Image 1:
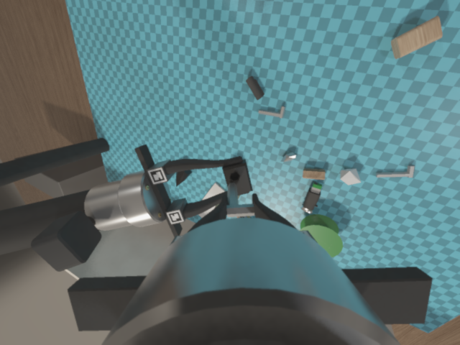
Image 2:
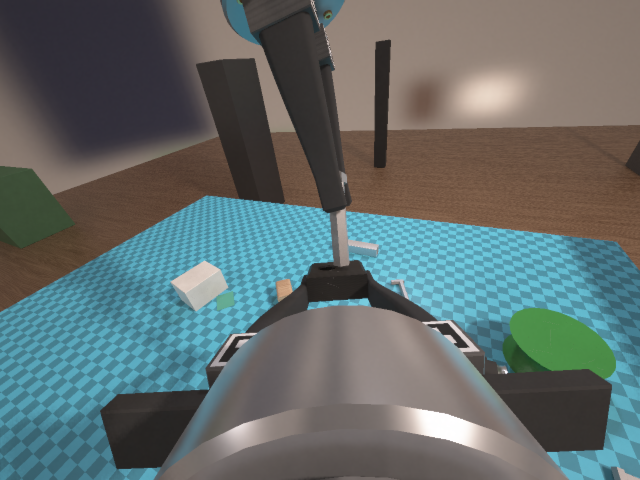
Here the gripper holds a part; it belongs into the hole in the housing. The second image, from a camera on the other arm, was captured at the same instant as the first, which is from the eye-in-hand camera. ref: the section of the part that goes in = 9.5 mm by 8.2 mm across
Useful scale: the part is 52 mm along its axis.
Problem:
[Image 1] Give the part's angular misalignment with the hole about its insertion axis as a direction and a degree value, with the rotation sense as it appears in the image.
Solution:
clockwise 11 deg
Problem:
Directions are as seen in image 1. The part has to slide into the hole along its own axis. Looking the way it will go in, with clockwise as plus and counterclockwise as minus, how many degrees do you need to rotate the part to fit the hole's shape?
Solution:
-11°
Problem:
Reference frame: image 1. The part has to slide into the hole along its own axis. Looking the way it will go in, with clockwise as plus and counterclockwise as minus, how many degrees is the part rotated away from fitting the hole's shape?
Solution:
+11°
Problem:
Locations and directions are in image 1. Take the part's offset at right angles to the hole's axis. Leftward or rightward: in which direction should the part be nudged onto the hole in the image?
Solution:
Rightward
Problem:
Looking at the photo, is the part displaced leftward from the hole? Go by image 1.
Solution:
Yes
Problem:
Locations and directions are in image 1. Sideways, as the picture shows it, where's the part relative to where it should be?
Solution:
Too far left
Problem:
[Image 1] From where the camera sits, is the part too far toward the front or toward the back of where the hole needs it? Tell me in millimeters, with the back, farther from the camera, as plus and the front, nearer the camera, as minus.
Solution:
+9 mm
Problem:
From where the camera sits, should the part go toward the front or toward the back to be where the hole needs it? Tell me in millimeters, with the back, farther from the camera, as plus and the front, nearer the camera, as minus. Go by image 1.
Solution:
-9 mm
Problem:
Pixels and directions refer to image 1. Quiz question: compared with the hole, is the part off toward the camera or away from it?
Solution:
Away from it
